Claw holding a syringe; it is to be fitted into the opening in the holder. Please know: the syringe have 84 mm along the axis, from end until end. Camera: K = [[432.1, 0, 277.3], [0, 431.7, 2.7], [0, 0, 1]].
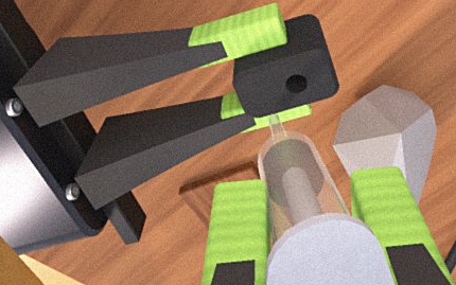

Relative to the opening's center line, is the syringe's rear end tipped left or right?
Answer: Right
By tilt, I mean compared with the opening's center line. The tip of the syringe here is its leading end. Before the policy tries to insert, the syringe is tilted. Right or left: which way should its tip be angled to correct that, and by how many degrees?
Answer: Right, 7 degrees
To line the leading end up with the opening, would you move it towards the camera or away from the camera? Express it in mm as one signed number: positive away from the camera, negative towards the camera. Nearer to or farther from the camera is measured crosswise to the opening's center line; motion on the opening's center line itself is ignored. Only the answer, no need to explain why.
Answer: -9
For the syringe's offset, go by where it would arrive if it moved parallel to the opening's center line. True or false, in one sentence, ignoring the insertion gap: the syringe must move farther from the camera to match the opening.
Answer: False, it must not move farther from the camera.
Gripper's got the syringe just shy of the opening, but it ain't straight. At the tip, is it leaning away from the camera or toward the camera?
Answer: Away
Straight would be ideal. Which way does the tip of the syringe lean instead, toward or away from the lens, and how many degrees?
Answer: Away from the lens, 17°
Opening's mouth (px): (296, 83)
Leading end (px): (273, 119)
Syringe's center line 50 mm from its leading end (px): (311, 228)
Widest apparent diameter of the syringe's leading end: 11 px
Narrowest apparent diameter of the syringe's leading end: 10 px
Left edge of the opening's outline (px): (285, 85)
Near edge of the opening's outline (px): (295, 74)
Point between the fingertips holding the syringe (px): (309, 198)
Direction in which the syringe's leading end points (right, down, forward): [-0.14, -0.10, 0.99]
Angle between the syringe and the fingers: 12°
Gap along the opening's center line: 2 mm
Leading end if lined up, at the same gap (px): (297, 88)
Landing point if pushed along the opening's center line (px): (273, 113)
